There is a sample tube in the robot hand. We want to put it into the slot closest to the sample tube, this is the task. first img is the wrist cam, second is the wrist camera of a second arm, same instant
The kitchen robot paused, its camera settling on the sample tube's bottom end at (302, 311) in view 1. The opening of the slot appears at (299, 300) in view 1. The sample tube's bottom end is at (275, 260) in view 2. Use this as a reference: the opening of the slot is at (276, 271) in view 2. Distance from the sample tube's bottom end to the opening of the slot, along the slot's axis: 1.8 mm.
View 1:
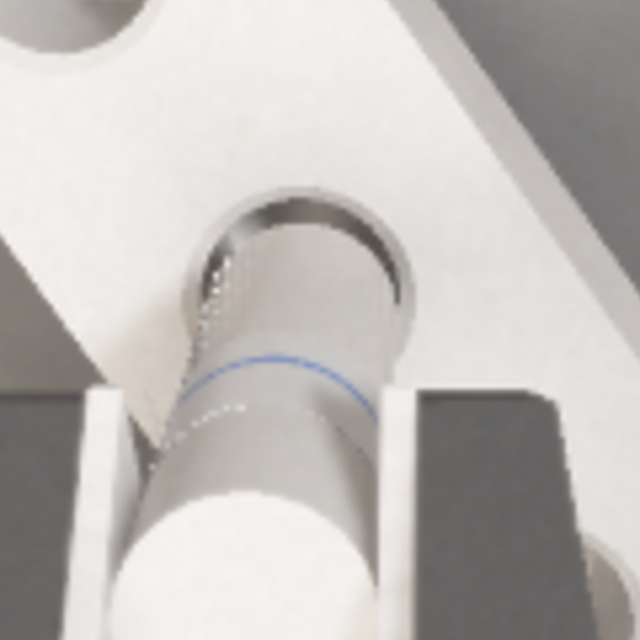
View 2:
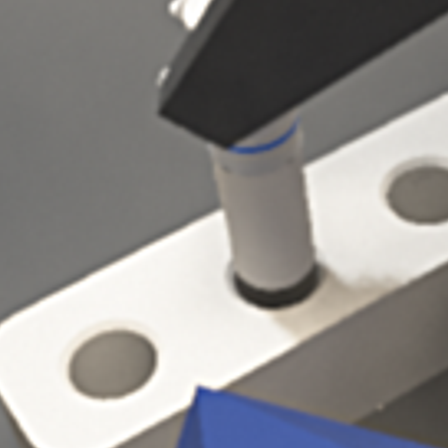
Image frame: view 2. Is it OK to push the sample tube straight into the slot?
Yes. It's lined up and straight, so guide it straight in.

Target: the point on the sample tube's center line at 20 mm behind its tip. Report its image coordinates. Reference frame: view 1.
(279, 435)

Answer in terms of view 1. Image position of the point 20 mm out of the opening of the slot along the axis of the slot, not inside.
(275, 420)

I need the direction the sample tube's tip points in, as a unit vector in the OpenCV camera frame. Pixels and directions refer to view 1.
[-0.02, -0.11, 0.99]

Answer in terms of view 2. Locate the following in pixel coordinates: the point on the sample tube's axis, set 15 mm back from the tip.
(261, 178)

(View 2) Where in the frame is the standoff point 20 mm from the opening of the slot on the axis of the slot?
(257, 161)

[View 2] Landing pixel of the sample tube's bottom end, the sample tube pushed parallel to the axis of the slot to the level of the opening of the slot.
(276, 270)

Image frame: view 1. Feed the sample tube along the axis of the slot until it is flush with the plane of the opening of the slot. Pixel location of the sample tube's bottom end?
(304, 301)
